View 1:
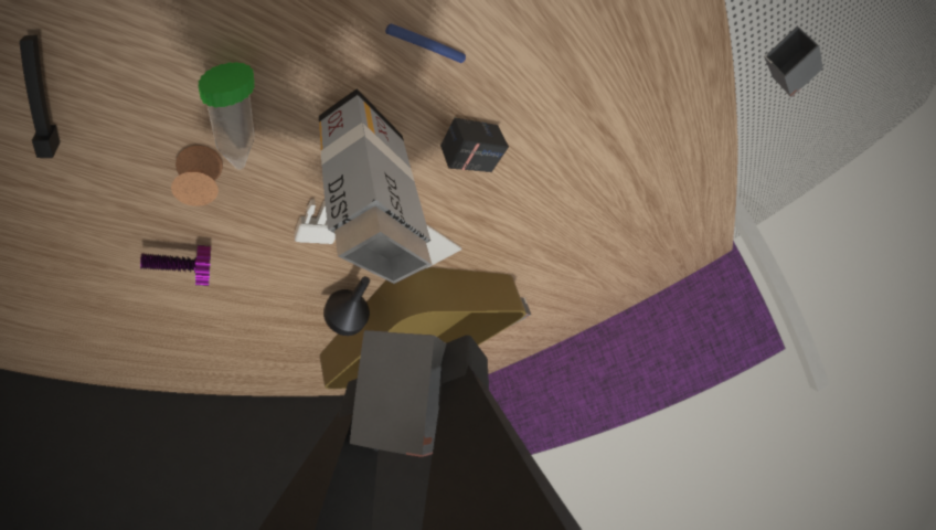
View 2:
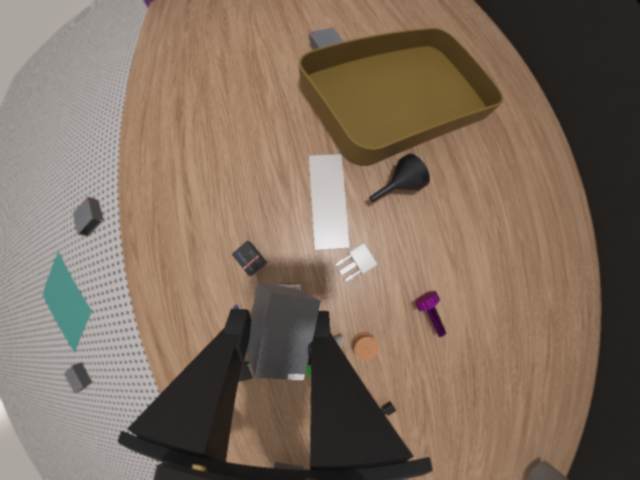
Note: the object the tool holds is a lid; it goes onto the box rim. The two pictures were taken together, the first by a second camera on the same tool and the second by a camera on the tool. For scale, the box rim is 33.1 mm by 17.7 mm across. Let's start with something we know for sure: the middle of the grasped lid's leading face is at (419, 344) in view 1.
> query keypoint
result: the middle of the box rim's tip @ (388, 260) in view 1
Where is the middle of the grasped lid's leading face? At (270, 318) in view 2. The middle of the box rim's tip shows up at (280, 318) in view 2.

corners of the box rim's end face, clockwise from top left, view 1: (337, 256), (380, 231), (432, 264), (394, 283)
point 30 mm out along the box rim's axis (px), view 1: (406, 342)
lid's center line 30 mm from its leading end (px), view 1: (409, 435)
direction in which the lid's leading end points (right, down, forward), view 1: [0.09, -0.93, 0.36]
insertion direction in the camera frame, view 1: [-0.28, -0.86, 0.43]
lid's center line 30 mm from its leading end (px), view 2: (285, 337)
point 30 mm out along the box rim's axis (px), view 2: (273, 329)
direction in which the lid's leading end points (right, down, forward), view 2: [-0.37, 0.00, 0.93]
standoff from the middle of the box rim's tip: 0.0303 m
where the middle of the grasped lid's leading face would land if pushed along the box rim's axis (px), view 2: (278, 309)
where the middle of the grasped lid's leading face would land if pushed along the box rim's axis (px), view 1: (399, 264)
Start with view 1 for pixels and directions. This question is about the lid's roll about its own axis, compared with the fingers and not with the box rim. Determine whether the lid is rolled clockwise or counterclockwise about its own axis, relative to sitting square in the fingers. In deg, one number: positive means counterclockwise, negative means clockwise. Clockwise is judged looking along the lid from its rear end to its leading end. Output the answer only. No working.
-13
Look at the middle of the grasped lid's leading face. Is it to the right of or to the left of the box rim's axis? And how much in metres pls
right, 0.0038 m
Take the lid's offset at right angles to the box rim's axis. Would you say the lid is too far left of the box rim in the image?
No
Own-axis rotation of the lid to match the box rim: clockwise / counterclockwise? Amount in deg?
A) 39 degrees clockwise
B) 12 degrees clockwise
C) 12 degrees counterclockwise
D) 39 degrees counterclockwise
C
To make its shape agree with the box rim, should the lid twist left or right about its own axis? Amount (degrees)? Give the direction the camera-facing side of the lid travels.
left, 12 degrees
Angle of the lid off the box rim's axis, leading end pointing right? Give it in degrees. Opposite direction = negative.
21
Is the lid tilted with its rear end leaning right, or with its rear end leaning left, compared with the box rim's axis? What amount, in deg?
left, 21 degrees
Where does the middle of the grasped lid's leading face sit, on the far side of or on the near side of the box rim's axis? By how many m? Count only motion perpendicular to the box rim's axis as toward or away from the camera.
far side, 0.0047 m
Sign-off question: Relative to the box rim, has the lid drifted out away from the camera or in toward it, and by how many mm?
Out away from the camera, 4.7 mm
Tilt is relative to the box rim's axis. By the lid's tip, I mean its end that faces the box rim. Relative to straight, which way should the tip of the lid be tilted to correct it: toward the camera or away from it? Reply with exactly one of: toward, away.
away
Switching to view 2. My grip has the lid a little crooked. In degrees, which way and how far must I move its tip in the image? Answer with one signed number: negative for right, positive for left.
-22°
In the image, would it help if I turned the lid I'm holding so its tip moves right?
Yes
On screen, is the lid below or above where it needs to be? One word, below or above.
above
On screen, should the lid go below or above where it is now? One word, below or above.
below
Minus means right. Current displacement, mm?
1.1 mm
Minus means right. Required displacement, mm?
-1.1 mm
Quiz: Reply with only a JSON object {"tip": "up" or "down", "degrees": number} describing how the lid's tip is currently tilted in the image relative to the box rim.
{"tip": "up", "degrees": 4}
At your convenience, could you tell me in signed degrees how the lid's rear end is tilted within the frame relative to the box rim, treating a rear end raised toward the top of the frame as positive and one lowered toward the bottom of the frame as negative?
-4°
